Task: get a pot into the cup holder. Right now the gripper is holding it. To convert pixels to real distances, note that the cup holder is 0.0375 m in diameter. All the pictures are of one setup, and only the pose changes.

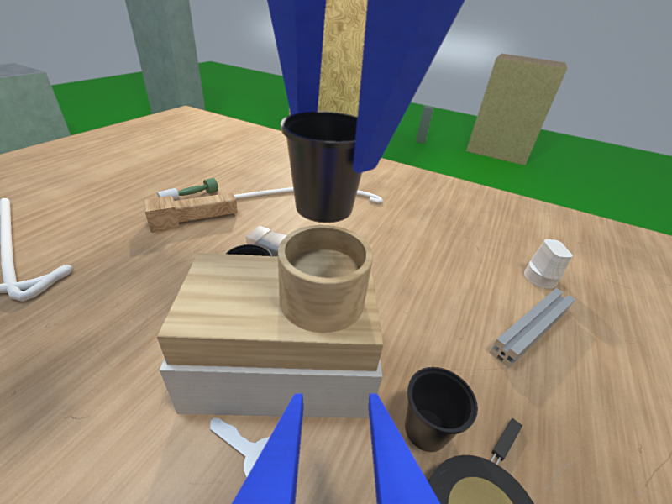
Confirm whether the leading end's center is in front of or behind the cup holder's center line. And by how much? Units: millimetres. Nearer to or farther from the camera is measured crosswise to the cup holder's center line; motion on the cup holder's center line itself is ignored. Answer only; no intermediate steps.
0 mm

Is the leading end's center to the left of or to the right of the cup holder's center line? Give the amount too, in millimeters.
Left, 2 mm

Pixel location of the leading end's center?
(324, 207)

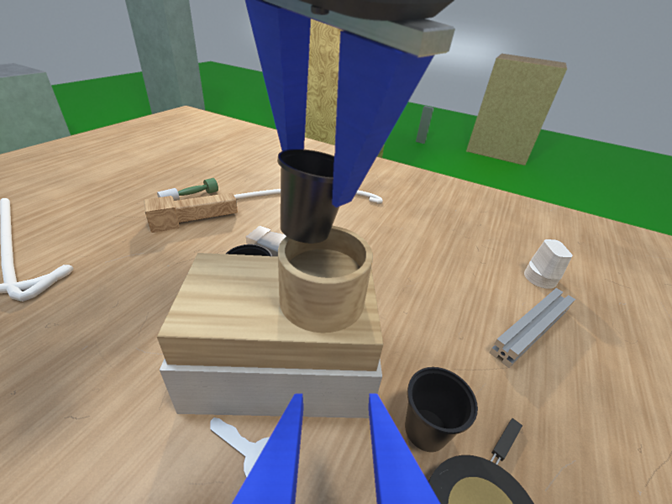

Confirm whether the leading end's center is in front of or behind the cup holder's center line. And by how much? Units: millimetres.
Behind, 12 mm

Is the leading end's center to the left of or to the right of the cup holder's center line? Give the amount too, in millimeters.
Left, 10 mm

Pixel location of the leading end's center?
(304, 230)

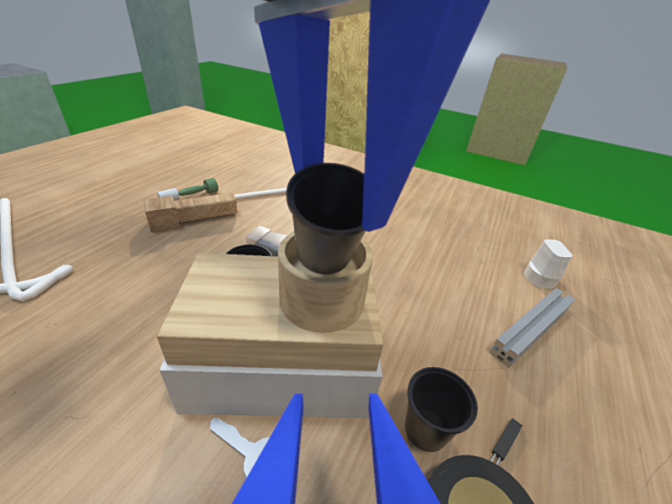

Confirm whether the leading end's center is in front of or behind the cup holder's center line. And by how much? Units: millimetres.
In front, 8 mm

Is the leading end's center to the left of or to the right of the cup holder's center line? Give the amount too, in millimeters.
Left, 1 mm

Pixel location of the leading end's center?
(324, 251)

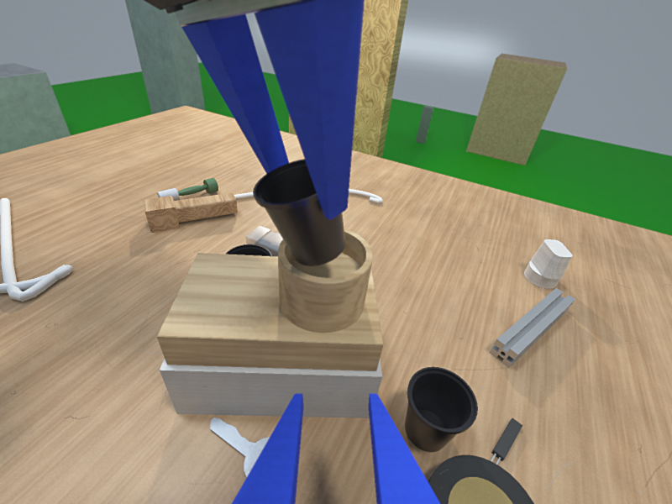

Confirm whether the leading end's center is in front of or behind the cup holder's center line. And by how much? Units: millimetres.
In front, 5 mm

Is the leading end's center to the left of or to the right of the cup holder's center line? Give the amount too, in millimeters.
Left, 3 mm

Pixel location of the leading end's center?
(319, 247)

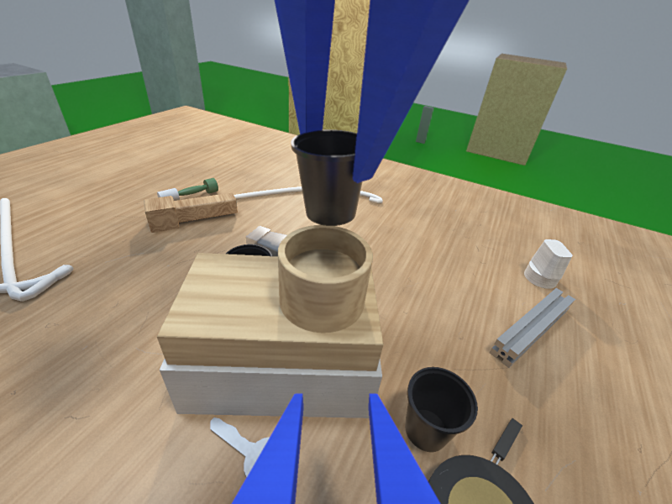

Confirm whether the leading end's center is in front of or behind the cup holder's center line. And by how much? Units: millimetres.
Behind, 15 mm

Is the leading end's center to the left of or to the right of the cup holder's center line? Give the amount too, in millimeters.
Right, 1 mm

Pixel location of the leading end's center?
(330, 213)

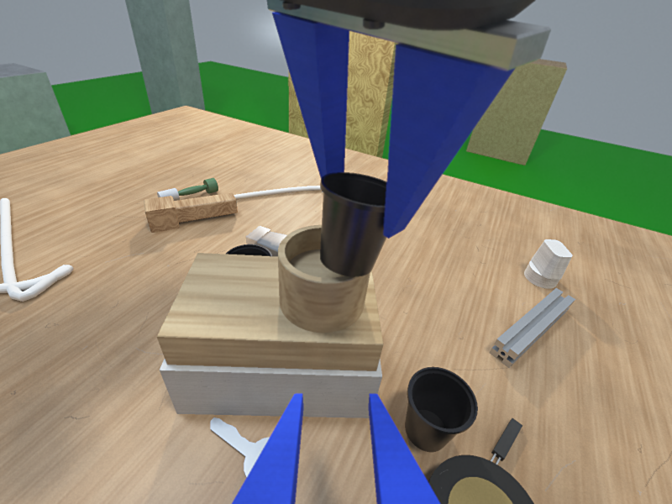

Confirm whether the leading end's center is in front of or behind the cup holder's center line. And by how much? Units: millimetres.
In front, 9 mm

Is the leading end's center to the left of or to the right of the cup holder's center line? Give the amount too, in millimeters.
Right, 10 mm

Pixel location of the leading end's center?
(346, 260)

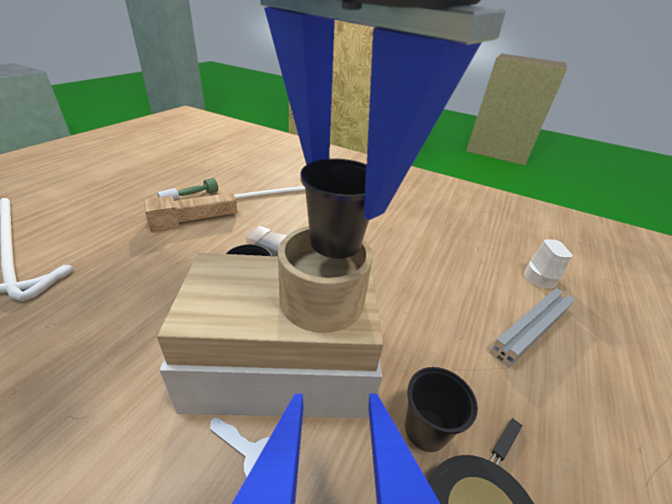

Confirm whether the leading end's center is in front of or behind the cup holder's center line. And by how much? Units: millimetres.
Behind, 4 mm

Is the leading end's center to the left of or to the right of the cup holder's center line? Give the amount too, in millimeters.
Right, 4 mm

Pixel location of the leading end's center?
(335, 242)

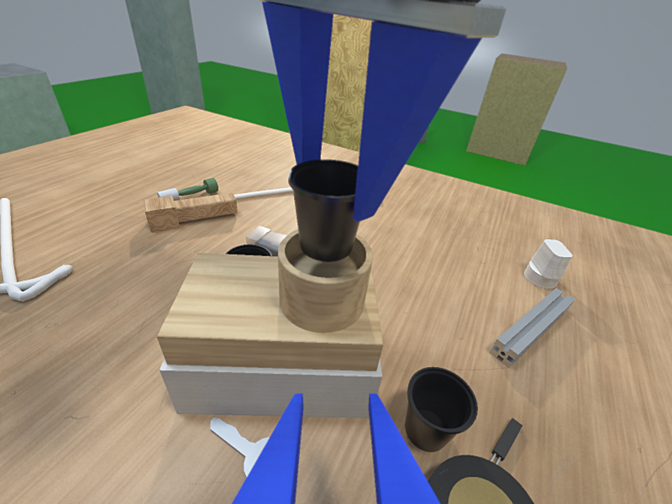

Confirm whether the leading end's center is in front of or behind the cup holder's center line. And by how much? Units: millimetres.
0 mm

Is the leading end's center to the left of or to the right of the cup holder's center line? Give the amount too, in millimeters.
0 mm

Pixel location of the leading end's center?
(326, 245)
